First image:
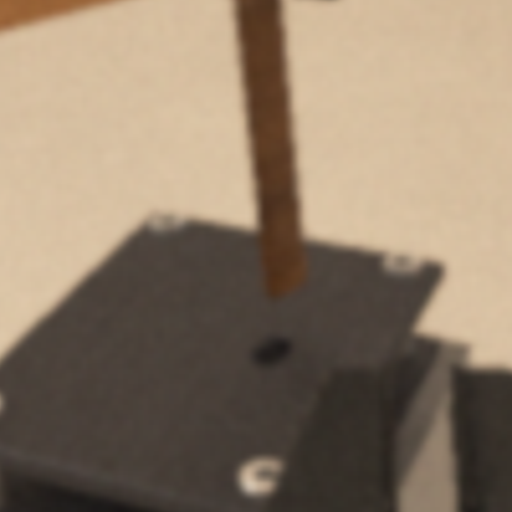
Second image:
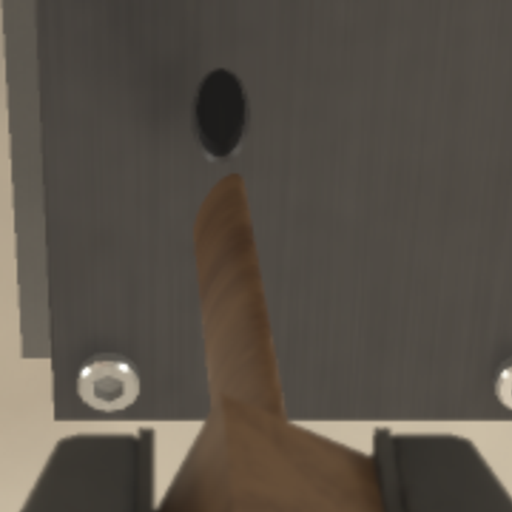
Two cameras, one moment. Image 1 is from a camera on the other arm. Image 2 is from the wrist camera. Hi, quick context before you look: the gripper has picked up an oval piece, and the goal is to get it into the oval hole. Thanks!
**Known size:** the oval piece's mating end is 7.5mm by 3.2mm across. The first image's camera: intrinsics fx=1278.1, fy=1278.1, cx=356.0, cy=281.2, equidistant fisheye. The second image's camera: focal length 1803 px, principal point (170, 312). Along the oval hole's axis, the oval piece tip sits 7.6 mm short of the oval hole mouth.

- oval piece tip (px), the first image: (286, 285)
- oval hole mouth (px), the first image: (272, 349)
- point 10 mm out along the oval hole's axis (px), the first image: (271, 286)
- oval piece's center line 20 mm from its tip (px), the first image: (274, 162)
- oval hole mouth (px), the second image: (220, 116)
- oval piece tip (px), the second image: (219, 211)
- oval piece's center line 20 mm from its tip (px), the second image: (232, 310)
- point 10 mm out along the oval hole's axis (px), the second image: (223, 173)
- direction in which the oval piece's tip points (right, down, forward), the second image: [-0.03, -0.43, 0.90]
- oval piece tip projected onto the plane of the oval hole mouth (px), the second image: (217, 167)
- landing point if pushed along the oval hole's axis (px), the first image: (287, 332)
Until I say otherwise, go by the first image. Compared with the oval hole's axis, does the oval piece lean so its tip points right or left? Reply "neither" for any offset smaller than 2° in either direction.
right
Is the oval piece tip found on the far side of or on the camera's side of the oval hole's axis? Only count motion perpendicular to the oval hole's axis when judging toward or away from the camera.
far side
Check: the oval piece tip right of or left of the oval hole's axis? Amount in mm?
2 mm right
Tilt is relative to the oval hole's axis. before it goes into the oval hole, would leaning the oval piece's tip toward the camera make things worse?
no
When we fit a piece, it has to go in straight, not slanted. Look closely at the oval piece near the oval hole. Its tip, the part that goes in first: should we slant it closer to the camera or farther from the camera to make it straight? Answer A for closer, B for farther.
A
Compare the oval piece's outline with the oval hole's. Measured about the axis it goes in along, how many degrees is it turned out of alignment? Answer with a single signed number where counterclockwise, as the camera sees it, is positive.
-26 degrees
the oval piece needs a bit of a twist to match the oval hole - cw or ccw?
ccw
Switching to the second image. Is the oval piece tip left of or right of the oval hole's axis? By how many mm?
1 mm left
